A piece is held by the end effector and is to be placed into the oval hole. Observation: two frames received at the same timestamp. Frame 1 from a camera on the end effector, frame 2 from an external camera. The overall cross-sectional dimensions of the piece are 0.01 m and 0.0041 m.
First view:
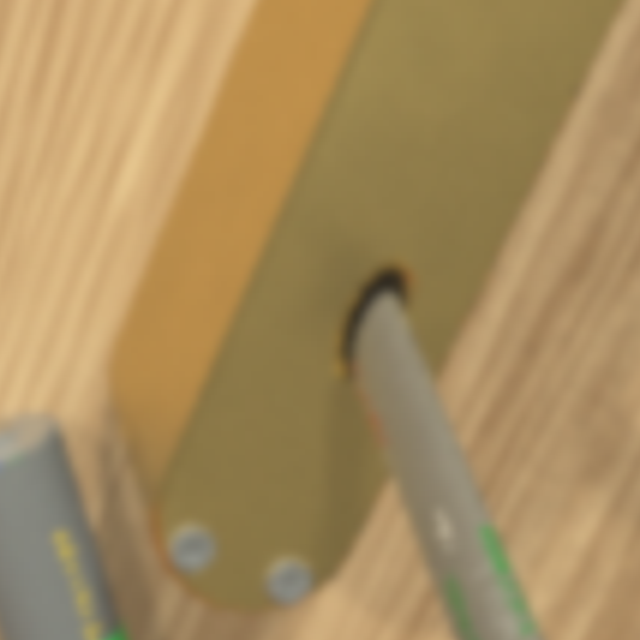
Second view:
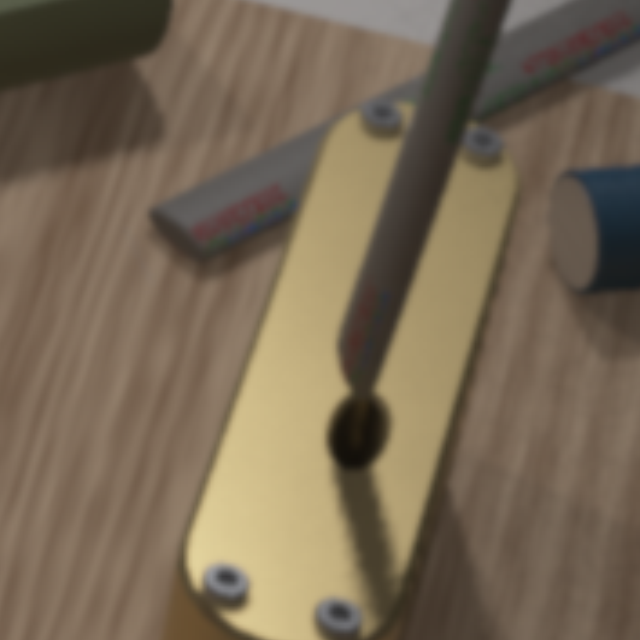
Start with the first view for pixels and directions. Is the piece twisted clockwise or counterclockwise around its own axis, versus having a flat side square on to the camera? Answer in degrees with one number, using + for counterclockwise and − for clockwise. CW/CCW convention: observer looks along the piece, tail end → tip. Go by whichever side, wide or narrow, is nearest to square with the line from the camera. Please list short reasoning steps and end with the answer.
Across its tip, its midline runs from x=355, y=344 to x=399, y=344
Square to the camera, that would run from x=356, y=354 to x=399, y=334
So it's rolled about 29° clockwise
So: -29
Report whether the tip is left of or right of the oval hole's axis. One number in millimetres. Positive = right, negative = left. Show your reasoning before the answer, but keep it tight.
Tip at x=377, y=344, oval hole at x=374, y=322
Gap along the axis ≈ 8.6 mm
Pushed straight in, it lands at x=359, y=315
Its miss has a component of 15.8 px left
Scale that way ≈ 10.69 px/mm
Offset = 15.8 / 10.69 = 1.5 mm
So: -1.5
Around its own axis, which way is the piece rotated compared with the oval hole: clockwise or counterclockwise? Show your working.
Across its tip, its midline runs from x=355, y=344 to x=399, y=344
Matched to the oval hole, that would run from x=357, y=337 to x=397, y=351
So it's rolled about 18° counterclockwise
So: Counterclockwise
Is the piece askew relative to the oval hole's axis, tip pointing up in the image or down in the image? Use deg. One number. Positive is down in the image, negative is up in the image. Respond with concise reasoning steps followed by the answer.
Tip at x=377, y=344
30 mm back along its center line: x=449, y=523
If it were straight, that would be at x=453, y=463
The difference has a component of 62.0 px down in the image
At about 12.11 px/mm, that's 62.0 / 12.11 = 5.1 mm
Its tail end leans asin(5.1 / 30) = 10° that way, so its tip points up in the image
So: -10
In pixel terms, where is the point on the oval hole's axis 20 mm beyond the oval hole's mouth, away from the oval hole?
x=420, y=393
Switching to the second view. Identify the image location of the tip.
x=357, y=358
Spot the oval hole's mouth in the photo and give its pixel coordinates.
x=358, y=430
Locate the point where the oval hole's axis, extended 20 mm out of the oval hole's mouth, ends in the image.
x=394, y=276
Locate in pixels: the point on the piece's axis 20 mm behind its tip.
x=402, y=228
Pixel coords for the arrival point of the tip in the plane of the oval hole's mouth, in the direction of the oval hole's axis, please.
x=342, y=424
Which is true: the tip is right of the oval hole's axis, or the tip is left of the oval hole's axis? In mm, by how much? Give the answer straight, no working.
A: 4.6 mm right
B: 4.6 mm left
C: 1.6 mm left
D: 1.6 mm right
C
